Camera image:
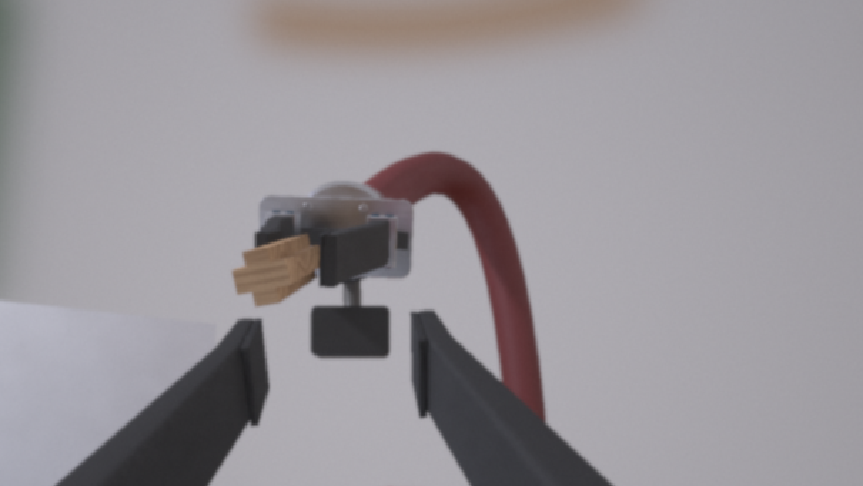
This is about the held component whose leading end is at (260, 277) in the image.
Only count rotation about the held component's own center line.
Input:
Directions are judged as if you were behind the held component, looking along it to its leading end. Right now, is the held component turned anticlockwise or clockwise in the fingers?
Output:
clockwise
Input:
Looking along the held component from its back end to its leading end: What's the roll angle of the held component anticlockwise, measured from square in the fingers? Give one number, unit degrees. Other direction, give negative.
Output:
-13.4
